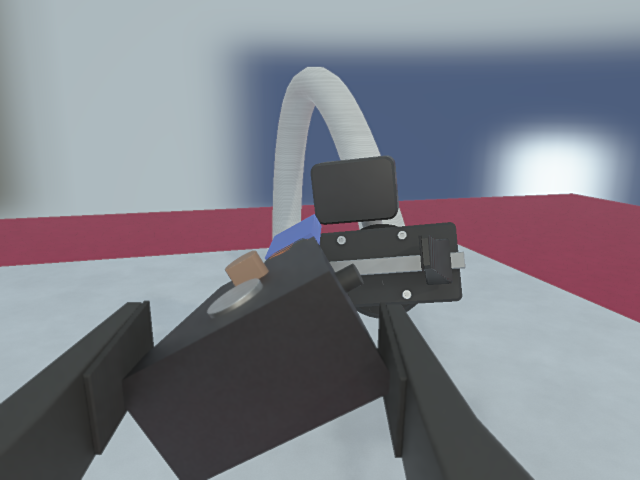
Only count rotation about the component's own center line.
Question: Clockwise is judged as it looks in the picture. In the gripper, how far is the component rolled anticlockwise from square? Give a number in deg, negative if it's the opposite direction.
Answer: 30.1
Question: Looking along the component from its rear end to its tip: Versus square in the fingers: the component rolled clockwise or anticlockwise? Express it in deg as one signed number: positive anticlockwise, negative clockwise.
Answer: 30.1
